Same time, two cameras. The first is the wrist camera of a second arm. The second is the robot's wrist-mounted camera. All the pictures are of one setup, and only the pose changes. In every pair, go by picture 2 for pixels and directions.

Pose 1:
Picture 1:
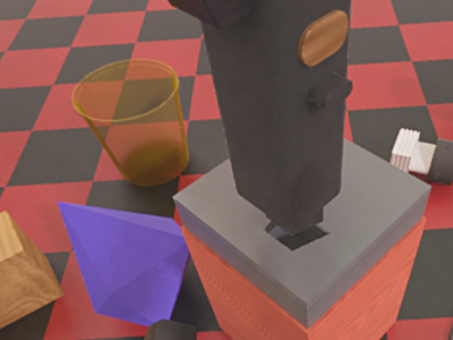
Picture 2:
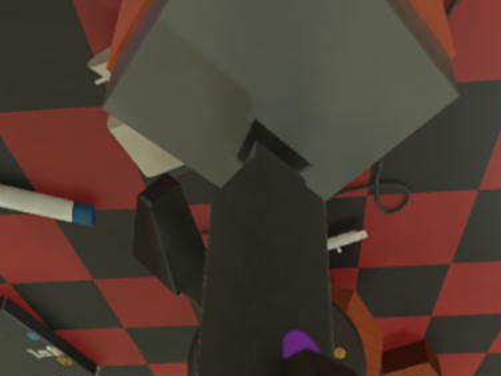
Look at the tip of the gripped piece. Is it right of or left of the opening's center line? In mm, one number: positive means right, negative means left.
0.0

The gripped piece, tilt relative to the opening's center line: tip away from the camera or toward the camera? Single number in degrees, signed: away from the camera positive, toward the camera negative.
0

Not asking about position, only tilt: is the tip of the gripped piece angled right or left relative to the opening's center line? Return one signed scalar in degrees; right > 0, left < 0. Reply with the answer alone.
0

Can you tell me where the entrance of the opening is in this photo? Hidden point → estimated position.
[268, 158]

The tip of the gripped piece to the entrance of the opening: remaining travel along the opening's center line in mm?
4.8 mm

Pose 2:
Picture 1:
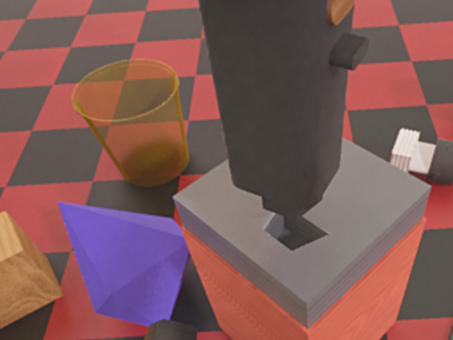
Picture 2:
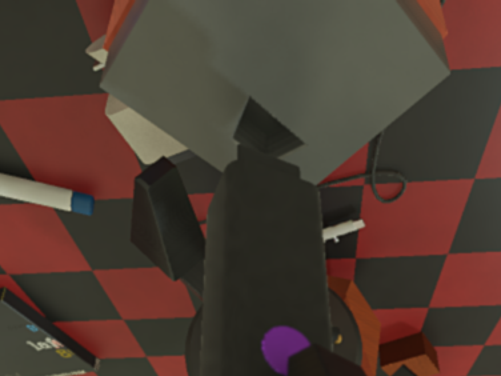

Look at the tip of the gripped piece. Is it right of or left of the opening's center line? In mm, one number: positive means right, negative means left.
-0.4

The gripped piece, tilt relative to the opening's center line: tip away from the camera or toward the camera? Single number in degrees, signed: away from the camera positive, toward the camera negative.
0

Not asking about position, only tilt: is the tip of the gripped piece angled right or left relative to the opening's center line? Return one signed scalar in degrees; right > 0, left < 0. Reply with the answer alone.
-2

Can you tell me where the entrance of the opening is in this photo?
[263, 137]

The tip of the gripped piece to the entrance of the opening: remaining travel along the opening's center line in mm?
11.4 mm

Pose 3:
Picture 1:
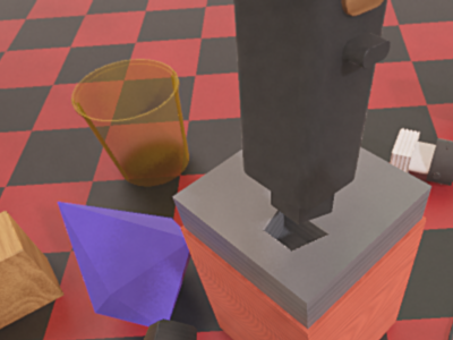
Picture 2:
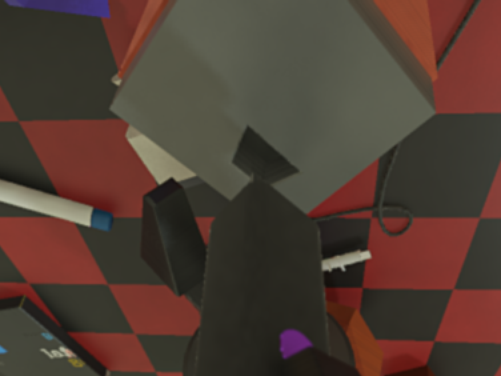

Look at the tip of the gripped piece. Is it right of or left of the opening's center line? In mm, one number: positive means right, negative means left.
2.7

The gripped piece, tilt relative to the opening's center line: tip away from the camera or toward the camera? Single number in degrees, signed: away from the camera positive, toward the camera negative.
6

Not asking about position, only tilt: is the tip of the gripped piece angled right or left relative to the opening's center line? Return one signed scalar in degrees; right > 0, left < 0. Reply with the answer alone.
-4

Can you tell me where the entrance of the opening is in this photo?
[260, 163]

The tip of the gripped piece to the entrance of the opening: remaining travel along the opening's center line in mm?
12.4 mm

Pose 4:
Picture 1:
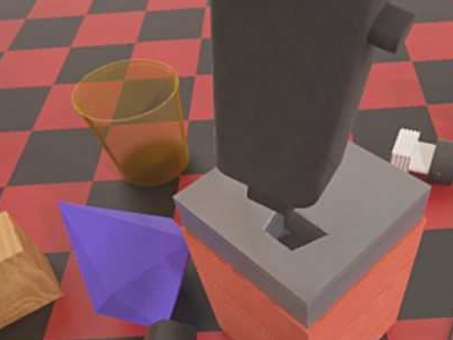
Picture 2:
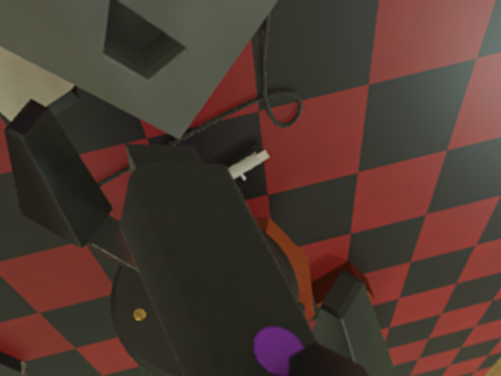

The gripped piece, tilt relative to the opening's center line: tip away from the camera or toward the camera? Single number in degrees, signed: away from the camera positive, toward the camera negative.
-4

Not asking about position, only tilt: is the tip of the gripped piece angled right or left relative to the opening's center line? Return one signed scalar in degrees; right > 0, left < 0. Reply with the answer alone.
-10

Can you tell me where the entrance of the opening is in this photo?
[138, 47]

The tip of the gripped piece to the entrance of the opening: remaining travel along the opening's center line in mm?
25.2 mm

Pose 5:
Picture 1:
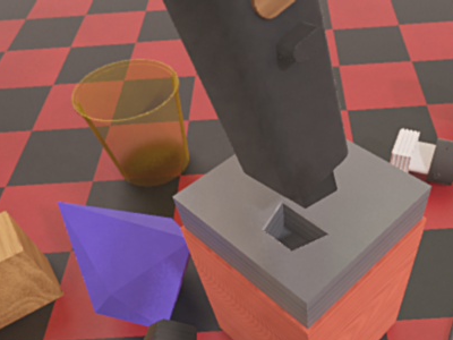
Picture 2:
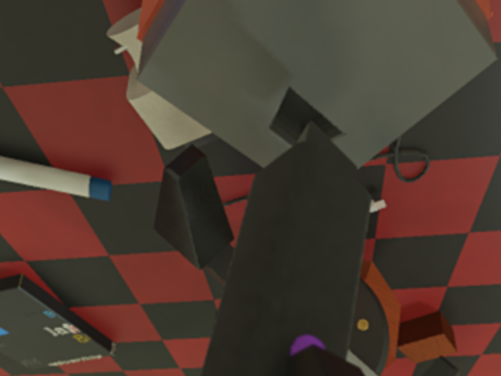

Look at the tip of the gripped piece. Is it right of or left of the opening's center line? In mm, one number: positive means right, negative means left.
4.6

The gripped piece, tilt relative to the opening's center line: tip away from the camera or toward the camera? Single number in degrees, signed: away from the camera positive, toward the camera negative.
-1

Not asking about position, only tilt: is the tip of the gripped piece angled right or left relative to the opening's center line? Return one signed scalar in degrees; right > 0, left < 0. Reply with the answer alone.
12

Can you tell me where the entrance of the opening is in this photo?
[301, 128]

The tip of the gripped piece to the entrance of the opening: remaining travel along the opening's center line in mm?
12.8 mm
